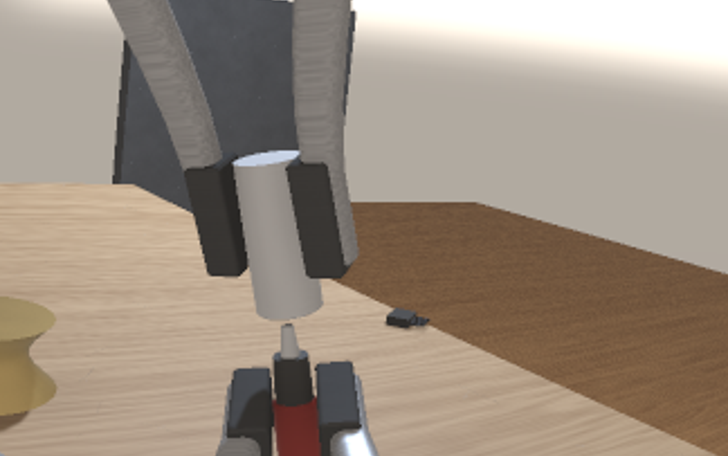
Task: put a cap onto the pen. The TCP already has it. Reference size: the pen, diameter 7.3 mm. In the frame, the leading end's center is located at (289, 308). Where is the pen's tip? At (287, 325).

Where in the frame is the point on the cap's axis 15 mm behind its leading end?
(278, 229)

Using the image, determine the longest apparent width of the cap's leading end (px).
67

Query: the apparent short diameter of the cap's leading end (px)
23

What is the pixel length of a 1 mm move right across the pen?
5.5

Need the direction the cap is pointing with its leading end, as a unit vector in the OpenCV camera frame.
[0.14, 0.97, 0.21]

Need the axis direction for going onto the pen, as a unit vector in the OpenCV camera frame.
[0.09, 0.98, 0.15]

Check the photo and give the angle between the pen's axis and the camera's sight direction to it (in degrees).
73

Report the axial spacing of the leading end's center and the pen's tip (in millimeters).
2.7

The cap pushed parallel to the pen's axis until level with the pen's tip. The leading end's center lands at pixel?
(291, 322)

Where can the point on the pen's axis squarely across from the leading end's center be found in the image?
(285, 311)

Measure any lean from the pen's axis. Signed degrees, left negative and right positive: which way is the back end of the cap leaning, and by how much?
-3°

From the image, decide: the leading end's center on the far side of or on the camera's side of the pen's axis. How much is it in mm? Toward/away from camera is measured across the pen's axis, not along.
1.6 mm to the far side

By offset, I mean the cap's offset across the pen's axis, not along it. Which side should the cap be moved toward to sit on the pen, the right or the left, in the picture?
left

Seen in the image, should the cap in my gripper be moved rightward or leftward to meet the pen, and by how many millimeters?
Leftward, 0.8 mm

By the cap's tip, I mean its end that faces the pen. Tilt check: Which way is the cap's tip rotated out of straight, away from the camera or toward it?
The tip is rotated 4° away from the camera.

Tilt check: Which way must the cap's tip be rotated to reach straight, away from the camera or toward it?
The tip must be rotated 4° toward the camera.
